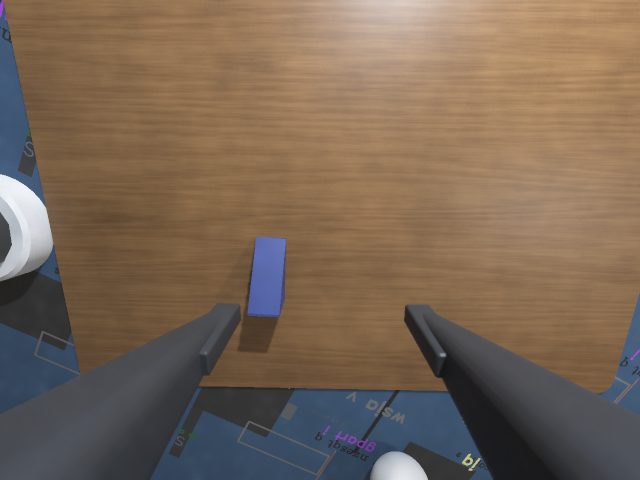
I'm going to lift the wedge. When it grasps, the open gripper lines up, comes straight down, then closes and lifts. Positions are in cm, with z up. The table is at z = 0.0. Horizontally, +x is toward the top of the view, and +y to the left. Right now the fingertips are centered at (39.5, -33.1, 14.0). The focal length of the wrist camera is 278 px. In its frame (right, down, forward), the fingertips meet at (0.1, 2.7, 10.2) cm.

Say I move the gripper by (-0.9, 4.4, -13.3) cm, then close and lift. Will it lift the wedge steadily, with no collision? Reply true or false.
false
